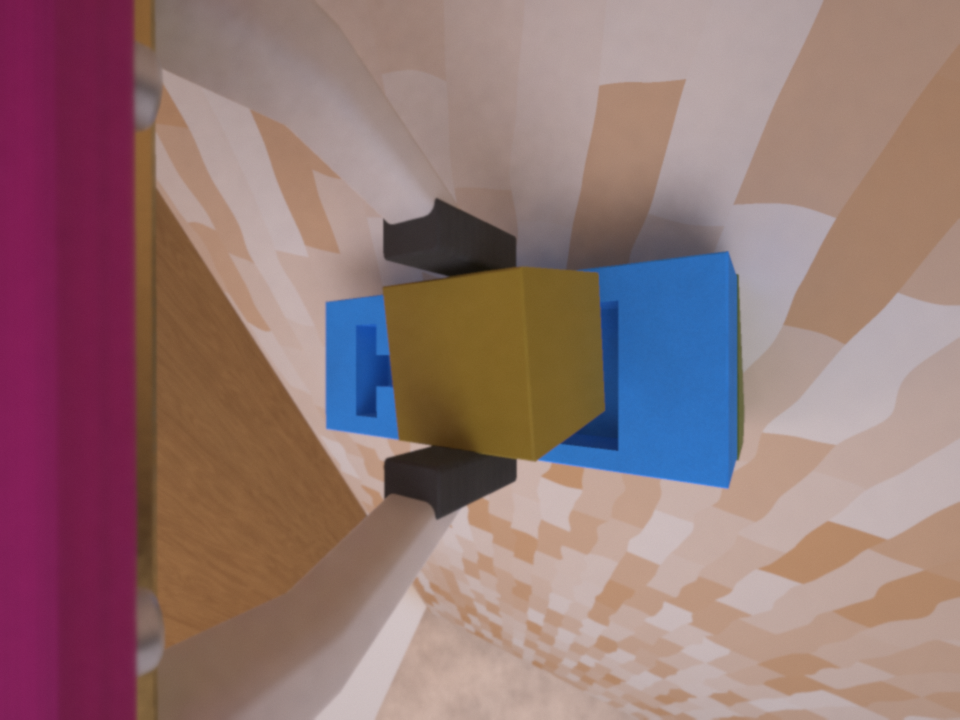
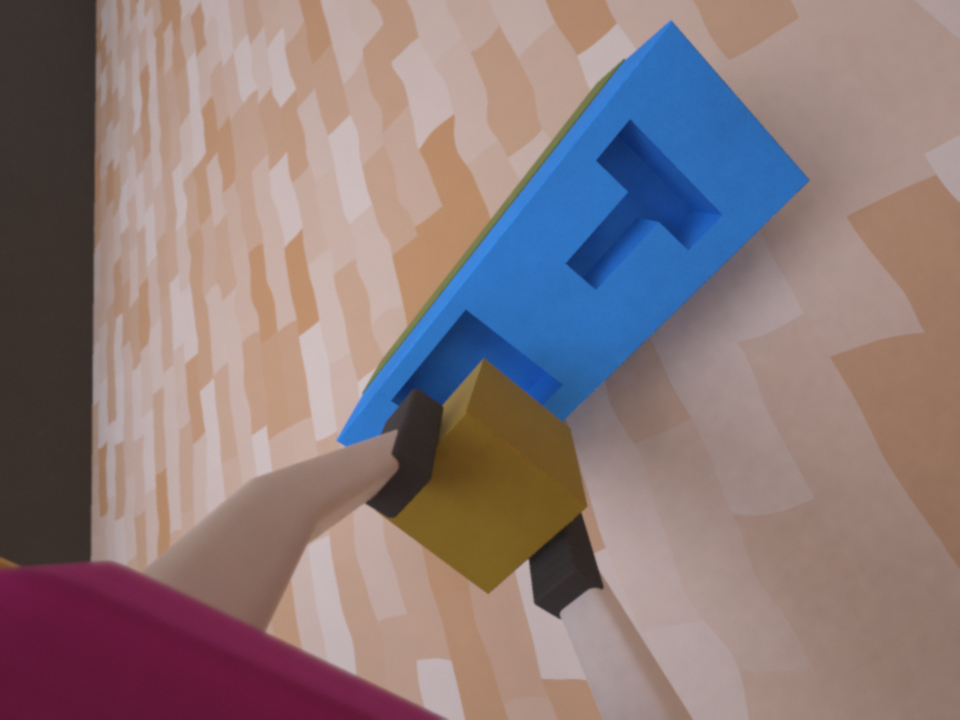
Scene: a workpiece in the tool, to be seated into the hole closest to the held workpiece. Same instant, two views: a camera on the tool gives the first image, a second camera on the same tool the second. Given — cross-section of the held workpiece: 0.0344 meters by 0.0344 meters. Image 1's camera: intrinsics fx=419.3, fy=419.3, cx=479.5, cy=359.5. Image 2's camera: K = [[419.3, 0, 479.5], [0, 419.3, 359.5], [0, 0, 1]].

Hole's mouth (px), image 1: [549, 374]
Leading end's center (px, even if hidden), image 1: [540, 344]
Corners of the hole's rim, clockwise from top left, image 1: [491, 310], [618, 300], [618, 451], [491, 435]
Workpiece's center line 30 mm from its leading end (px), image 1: [477, 359]
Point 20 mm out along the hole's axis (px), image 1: [516, 376]
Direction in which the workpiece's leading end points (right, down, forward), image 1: [0.57, -0.14, 0.81]
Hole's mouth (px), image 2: [476, 392]
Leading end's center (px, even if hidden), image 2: [491, 431]
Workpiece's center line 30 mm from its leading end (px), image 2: [481, 486]
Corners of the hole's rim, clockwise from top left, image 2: [465, 309], [563, 384], [484, 464], [390, 400]
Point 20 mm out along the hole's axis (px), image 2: [475, 424]
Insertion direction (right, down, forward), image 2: [0.01, -0.38, 0.92]
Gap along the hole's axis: 11.6 mm
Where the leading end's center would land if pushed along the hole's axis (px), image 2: [491, 412]
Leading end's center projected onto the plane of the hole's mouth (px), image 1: [557, 345]

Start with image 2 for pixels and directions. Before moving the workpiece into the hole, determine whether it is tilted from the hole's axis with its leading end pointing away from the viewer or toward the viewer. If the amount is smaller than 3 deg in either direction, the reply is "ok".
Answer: Away

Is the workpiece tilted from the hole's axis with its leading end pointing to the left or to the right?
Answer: Right

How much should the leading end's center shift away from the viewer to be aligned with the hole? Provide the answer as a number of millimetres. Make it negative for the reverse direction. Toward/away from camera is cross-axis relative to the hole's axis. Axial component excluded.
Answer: -7.6

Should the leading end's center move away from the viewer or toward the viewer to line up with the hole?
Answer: Toward

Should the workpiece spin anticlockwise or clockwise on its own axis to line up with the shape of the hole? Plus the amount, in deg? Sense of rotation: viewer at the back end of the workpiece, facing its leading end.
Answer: 0 deg
